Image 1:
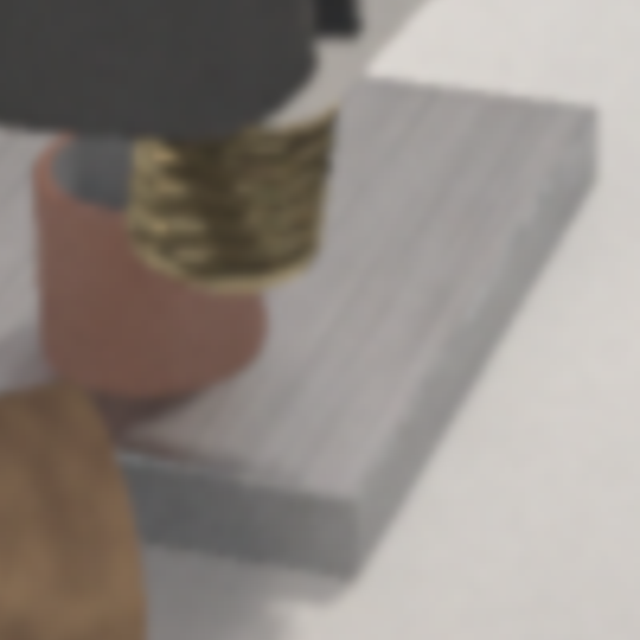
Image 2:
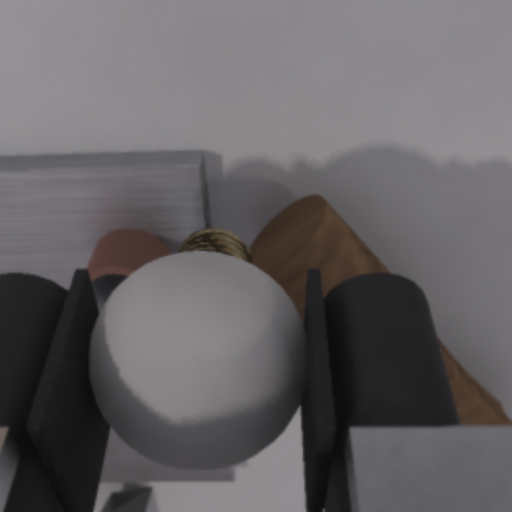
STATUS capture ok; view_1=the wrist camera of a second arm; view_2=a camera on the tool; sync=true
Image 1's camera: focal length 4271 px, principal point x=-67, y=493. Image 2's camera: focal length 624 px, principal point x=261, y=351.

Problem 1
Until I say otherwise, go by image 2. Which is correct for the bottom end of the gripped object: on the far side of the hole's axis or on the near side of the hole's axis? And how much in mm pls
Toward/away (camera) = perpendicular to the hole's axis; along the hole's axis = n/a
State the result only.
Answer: near side, 17 mm
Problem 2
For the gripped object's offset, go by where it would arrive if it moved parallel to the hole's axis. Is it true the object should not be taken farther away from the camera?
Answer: No
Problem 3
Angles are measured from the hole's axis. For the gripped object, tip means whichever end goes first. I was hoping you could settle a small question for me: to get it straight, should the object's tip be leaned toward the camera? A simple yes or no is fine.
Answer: Yes
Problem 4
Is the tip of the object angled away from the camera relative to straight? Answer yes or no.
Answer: yes
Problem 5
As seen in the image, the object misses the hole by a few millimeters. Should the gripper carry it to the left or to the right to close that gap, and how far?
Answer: To the left, 13 mm
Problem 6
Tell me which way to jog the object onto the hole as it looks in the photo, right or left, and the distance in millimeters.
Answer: Left, 13 millimeters
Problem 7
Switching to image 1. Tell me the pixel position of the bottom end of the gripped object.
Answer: x=223, y=241
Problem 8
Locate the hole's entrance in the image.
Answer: x=147, y=164
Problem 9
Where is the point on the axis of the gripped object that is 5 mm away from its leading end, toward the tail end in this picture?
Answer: x=231, y=171
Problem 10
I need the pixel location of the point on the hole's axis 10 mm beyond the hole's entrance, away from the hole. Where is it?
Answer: x=143, y=26
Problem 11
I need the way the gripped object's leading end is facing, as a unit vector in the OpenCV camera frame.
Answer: [-0.06, 0.80, 0.60]
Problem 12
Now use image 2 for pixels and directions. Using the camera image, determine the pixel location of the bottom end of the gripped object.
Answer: x=215, y=263
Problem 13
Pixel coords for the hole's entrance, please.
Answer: x=120, y=304
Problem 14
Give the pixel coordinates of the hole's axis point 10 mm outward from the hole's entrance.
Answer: x=108, y=341
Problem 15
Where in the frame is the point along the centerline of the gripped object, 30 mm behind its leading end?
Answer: x=198, y=375
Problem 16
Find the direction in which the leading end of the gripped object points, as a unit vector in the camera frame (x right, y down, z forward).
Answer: [0.00, -0.54, 0.84]
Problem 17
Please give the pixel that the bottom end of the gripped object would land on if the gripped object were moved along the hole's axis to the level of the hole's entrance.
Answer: x=217, y=243
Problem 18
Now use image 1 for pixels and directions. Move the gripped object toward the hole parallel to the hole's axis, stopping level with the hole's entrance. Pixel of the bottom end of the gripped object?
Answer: x=225, y=325
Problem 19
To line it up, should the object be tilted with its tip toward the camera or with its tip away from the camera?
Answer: Tilt it 4° with its tip toward the camera.
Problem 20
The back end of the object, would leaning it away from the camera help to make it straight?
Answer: Yes
